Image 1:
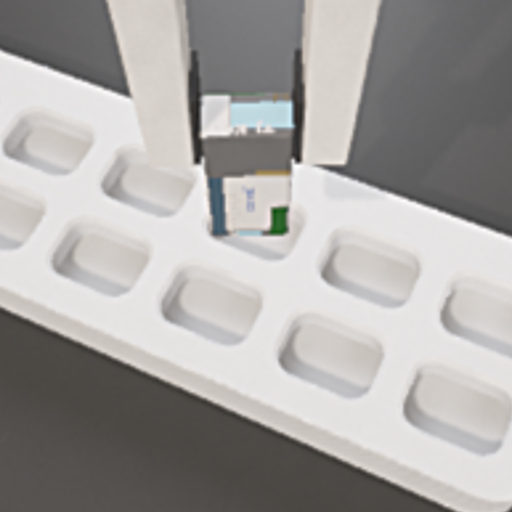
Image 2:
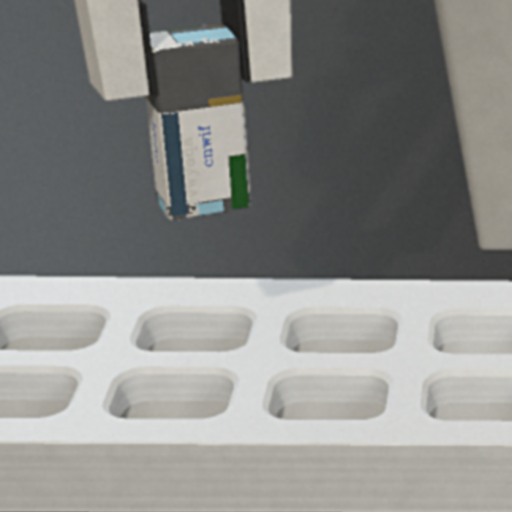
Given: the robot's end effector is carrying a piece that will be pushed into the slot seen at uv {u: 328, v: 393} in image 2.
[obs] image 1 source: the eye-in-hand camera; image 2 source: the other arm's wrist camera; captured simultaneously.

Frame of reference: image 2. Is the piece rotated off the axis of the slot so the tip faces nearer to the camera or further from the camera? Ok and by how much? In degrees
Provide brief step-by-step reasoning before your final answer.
If it were straight, the piece would be seen about 64° from end-on
It's seen about 65° from end-on
Its top leans 65 - 64 = 1° further from the camera, so its tip points nearer to the camera
So: nearer, 1 deg
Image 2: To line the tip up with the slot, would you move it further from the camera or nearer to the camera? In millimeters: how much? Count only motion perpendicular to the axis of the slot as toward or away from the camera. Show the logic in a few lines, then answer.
Image 2: tip at (204, 204), slot at (328, 393)
Image 1: tip at (249, 217), slot at (330, 352)
Let g be the gap along the axis, d the offset away from image 2's camera, and s the offset to the right in image 2
s ≈ -19.8 mm
In image 2 it looks 37.0 mm out along the axis: 0.84 g + 0.54 d + 0.02 s = 37.0
In image 1 it looks 24.9 mm out along the axis: 0.38 g + 0.92 d - 0.11 s = 24.9
Solving: g = 39.0 mm, d = 8.6 mm
So: nearer, 8.6 mm
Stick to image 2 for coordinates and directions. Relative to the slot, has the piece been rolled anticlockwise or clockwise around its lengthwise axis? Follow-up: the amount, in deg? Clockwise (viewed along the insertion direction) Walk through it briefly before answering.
Across its tip, its midline runs from (165, 211) to (242, 198)
Matched to the slot, that would run from (164, 203) to (244, 206)
So it's rolled about 27° anticlockwise
So: anticlockwise, 27 deg
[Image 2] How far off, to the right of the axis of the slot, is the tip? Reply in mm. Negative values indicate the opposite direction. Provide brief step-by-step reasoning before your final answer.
Tip at (204, 204), slot at (328, 393)
Gap along the axis ≈ 39.1 mm
Pushed straight in, it lands at (226, 380)
Its miss has a component of 100.4 px to the left
Scale that way ≈ 5.07 px/mm
Offset = 100.4 / 5.07 = 19.8 mm
So: -19.8
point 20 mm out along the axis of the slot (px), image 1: (334, 316)
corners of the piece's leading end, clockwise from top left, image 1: (212, 200), (285, 198), (287, 234), (212, 236)
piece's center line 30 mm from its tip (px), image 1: (247, 123)
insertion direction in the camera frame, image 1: [0.03, 0.48, 0.88]
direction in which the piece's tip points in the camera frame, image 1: [0.00, 0.48, 0.88]
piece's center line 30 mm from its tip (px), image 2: (190, 50)
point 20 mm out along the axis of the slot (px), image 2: (321, 306)
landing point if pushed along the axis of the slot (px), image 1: (257, 302)
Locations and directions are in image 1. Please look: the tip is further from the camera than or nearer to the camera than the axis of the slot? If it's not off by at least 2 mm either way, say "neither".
further
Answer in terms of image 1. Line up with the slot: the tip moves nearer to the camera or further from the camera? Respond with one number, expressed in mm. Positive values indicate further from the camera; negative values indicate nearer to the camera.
-12.9
